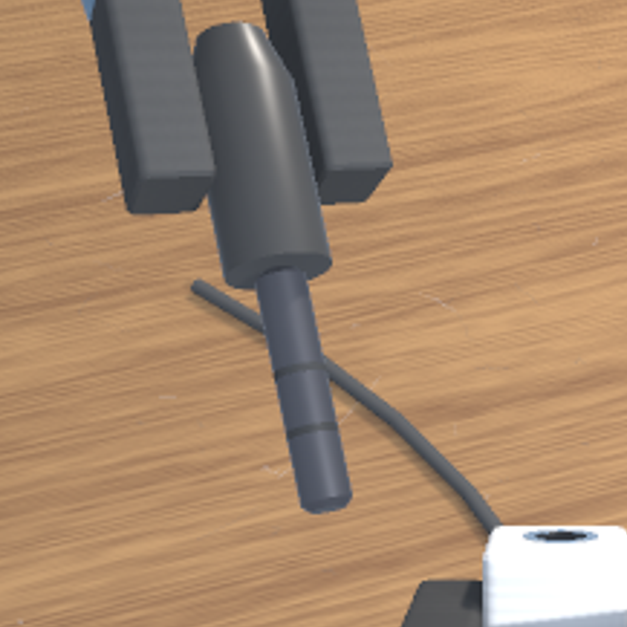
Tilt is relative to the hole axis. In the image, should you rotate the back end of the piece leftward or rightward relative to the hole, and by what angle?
Rightward, 12°

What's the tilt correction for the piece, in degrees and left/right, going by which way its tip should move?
12° left

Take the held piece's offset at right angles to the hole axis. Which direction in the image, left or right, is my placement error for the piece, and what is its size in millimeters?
Left, 28 mm

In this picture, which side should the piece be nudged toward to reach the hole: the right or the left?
It should be nudged toward the right.

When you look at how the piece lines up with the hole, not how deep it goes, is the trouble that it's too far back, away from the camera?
No

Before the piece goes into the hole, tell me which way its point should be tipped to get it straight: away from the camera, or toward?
Away

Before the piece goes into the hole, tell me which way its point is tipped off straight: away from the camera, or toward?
Toward

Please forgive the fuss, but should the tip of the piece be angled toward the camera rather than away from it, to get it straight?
No
